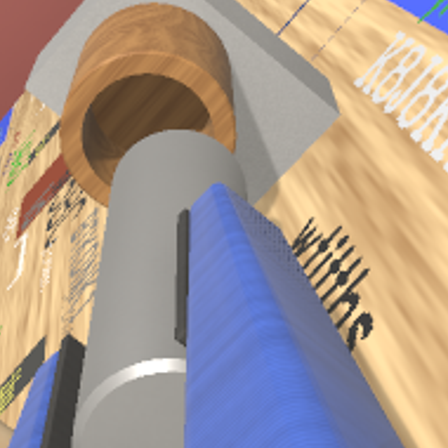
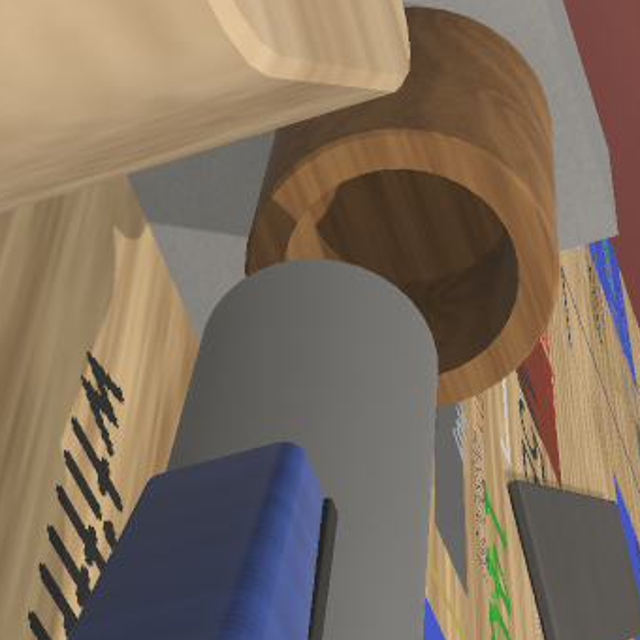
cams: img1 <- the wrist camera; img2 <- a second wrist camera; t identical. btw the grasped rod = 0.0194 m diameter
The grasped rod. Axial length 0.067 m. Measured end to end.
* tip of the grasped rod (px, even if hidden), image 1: (178, 191)
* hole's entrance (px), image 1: (147, 137)
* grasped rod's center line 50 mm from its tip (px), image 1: (175, 364)
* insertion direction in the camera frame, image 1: [0.06, -0.36, 0.93]
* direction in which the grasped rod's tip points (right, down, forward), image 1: [0.05, -0.36, 0.93]
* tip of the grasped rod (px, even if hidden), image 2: (319, 360)
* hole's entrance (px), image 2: (400, 277)
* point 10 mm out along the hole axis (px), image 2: (395, 333)
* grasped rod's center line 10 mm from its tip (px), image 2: (308, 425)
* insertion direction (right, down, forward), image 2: [0.08, -0.51, 0.86]
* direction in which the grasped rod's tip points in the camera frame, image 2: [0.08, -0.52, 0.85]
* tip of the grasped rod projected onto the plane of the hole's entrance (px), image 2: (329, 297)
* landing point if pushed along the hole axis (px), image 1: (179, 163)

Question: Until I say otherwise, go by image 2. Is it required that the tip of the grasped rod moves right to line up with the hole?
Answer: yes

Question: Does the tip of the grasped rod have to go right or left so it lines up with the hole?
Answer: right

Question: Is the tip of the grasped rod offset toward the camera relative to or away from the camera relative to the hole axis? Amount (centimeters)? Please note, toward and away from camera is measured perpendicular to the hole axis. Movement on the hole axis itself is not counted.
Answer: away, 0.28 cm

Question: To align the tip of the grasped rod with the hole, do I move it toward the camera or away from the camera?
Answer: toward
